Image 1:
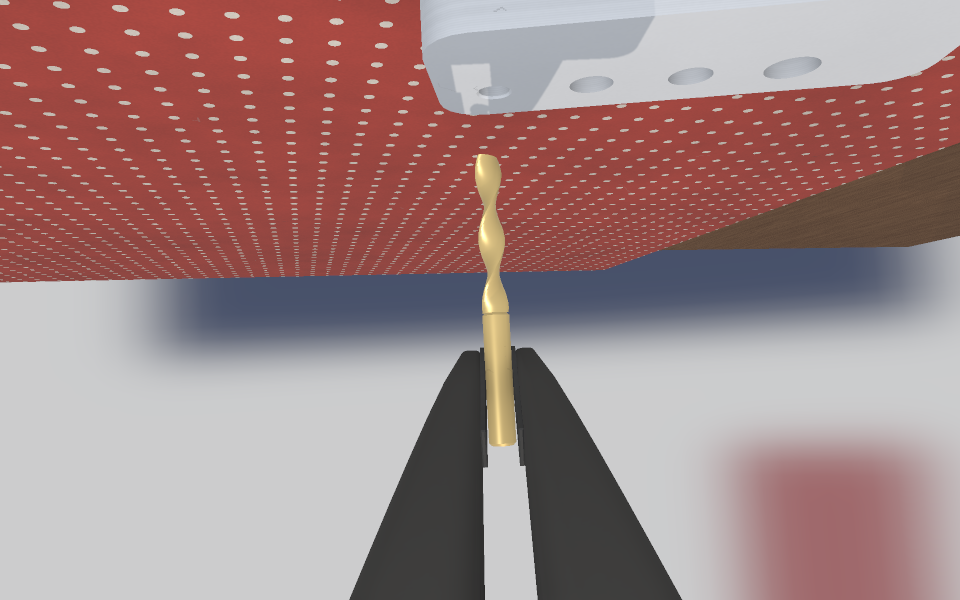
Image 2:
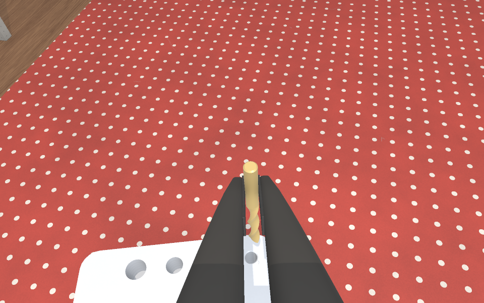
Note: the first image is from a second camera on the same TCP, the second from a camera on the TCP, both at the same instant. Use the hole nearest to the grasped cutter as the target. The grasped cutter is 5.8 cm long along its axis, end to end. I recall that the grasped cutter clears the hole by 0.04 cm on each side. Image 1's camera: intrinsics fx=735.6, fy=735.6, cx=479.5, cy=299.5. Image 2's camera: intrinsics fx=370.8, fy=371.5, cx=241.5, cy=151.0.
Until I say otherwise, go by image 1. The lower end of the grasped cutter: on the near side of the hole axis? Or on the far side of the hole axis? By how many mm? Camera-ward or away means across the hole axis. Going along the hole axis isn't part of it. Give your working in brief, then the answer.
Image 1: leading end at (487, 156), hole at (494, 92)
Image 2: leading end at (254, 238), hole at (251, 257)
Let g be the gap along the axis, d the offset away from image 1's camera, and s the offset to the right in image 1
s ≈ -2.1 mm
In image 1 it looks 12.5 mm out along the axis: 0.93 g + 0.36 d = 12.5
In image 2 it looks 8.4 mm out along the axis: 0.4 g + 0.92 d + 0.02 s = 8.4
Solving: g = 11.9 mm, d = 4.0 mm
Final answer: Far side, 4.0 mm
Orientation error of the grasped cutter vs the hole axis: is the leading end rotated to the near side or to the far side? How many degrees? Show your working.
If it were straight, the grasped cutter would be seen about 74° from end-on
It's seen about 74° from end-on
Its rear end leans 74 - 74 = 0°
Final answer: 0°
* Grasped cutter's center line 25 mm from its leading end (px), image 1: (493, 277)
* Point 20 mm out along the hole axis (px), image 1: (499, 190)
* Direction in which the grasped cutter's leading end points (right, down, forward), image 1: [-0.05, -0.99, 0.09]
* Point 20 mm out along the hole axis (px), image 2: (249, 239)
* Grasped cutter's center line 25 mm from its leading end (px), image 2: (252, 212)
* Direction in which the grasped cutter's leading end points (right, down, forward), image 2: [0.05, 0.64, 0.77]
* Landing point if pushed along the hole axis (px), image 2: (254, 249)
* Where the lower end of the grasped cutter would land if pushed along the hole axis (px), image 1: (484, 100)
